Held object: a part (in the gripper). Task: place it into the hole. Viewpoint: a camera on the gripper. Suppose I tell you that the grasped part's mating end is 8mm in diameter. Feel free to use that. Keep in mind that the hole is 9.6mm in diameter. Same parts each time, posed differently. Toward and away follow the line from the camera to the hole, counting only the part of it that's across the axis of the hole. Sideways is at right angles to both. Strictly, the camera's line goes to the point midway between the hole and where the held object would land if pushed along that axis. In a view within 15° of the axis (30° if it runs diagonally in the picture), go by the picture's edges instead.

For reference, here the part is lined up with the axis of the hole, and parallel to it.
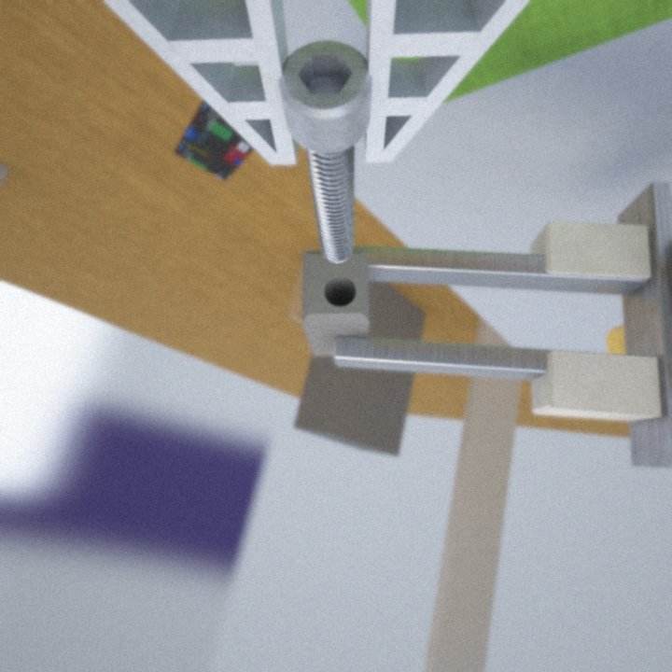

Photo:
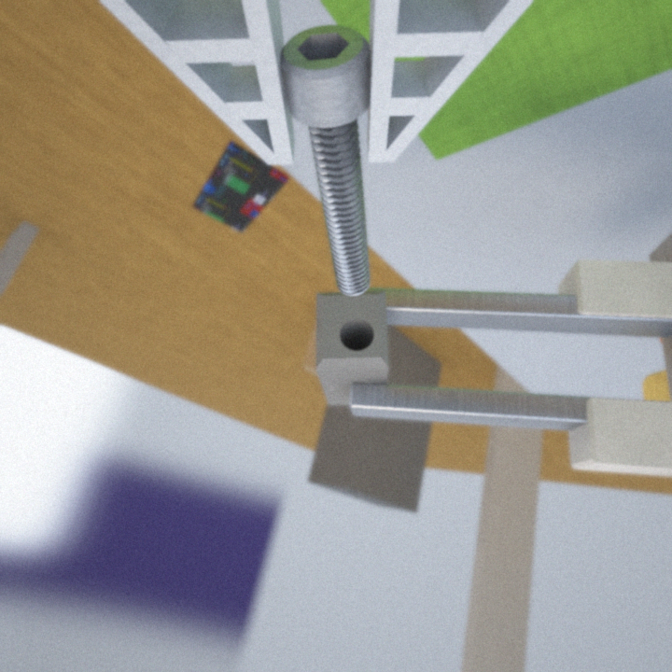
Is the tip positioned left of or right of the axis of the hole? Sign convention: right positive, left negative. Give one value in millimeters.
0.0
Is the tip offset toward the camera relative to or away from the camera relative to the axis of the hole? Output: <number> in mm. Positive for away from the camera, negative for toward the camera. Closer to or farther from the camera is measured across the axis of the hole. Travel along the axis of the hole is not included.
2.7
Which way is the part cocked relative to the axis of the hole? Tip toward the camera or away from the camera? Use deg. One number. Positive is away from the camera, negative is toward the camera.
-10
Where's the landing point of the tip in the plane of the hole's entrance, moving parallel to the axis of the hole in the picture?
(356, 325)

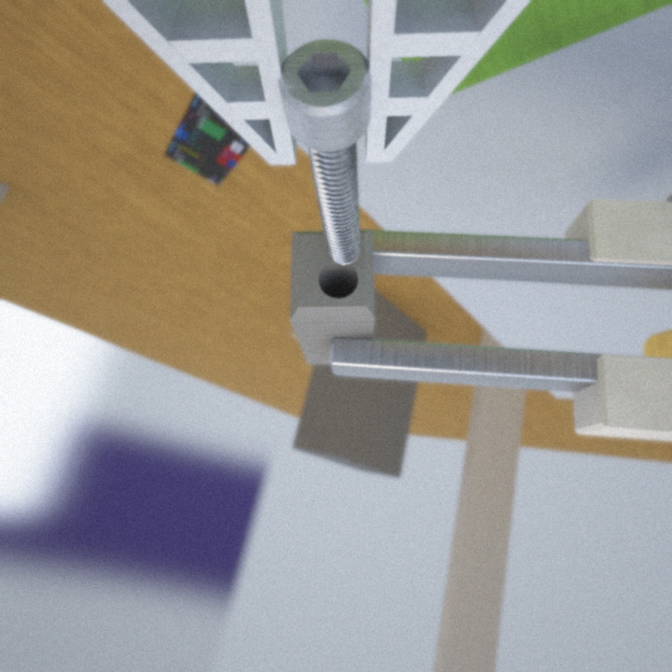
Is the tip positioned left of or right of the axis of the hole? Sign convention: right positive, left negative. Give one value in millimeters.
1.7
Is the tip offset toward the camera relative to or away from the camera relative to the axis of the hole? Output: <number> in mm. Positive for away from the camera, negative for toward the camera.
6.3
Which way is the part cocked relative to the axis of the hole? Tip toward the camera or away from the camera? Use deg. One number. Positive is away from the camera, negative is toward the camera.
1
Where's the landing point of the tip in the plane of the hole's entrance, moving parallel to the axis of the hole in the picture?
(344, 255)

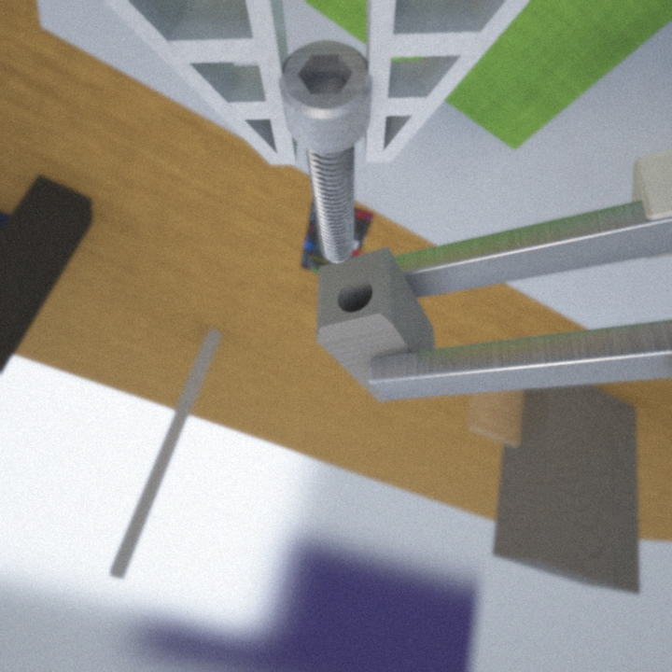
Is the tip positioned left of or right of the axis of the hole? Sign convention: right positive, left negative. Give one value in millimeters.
3.3
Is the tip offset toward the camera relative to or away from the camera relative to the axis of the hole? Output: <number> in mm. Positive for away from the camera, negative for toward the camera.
5.7
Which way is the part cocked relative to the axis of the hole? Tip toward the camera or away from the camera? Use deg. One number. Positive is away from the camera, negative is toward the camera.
25
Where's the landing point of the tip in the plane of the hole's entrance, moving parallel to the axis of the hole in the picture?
(355, 274)

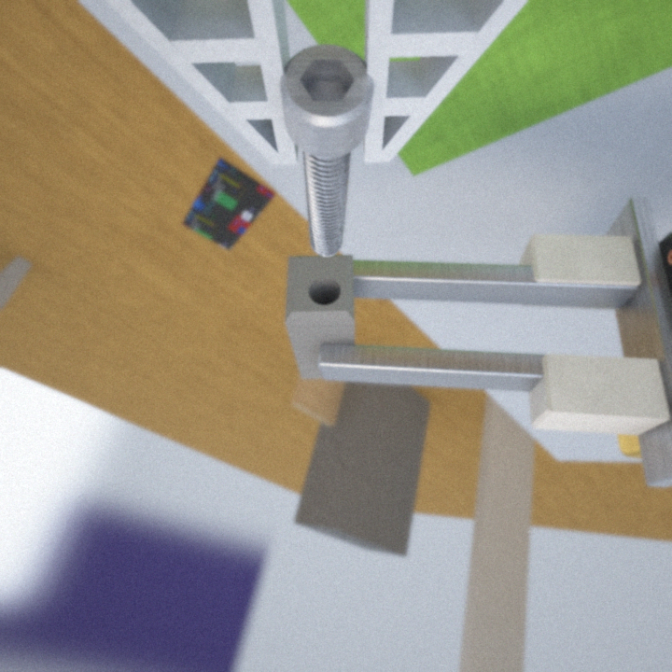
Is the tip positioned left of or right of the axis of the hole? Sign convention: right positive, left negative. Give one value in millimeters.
1.9
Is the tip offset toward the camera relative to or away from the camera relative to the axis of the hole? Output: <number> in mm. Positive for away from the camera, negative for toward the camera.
-3.6
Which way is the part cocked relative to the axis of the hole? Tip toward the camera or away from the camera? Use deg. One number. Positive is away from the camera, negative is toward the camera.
15
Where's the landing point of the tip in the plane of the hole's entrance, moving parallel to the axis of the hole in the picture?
(332, 300)

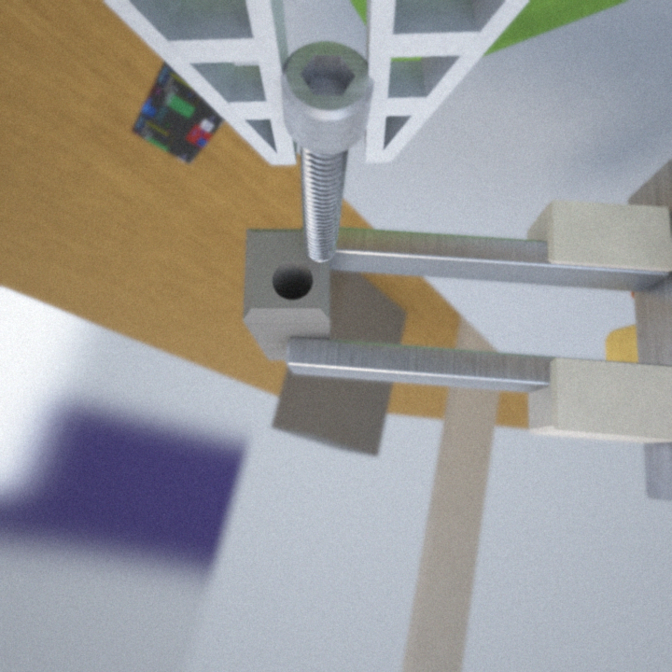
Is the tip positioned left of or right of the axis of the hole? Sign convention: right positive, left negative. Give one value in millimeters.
7.4
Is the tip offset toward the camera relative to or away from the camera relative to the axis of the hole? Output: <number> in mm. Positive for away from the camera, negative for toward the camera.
7.4
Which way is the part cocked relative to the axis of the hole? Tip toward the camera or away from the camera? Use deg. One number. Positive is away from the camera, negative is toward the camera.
1
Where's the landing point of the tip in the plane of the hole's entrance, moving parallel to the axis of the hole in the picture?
(320, 248)

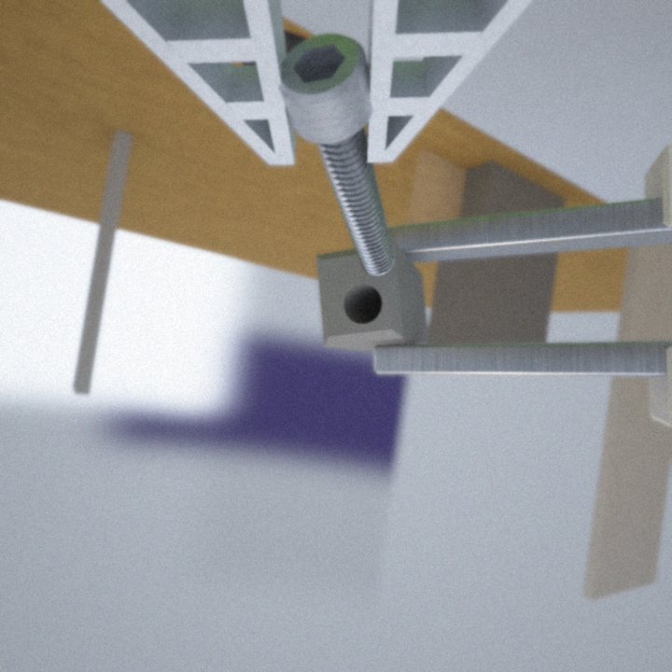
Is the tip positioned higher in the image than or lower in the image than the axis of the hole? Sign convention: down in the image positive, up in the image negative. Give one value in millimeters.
-10.3
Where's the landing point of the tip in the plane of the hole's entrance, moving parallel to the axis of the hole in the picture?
(380, 264)

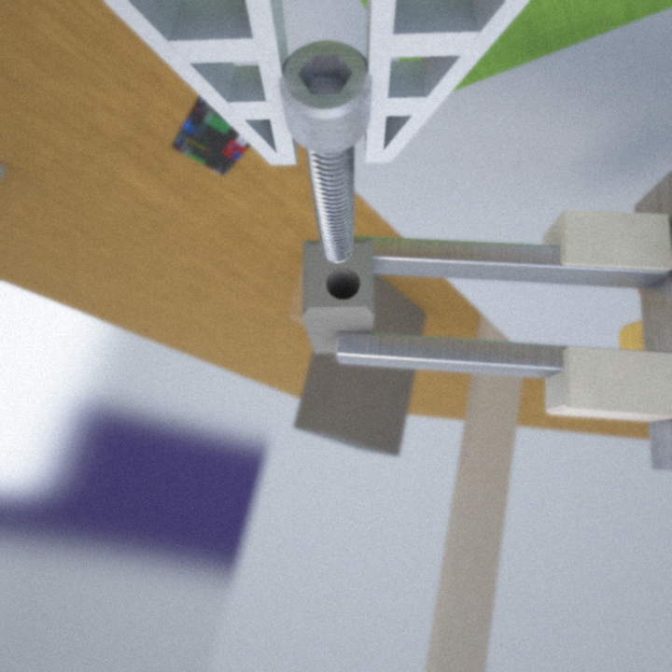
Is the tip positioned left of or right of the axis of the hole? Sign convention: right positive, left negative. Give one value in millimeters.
-1.0
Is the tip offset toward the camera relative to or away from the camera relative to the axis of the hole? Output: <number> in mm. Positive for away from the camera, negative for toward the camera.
0.9
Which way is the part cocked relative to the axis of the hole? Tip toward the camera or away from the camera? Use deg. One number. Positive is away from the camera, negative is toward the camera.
0
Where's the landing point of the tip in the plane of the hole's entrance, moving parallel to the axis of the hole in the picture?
(339, 280)
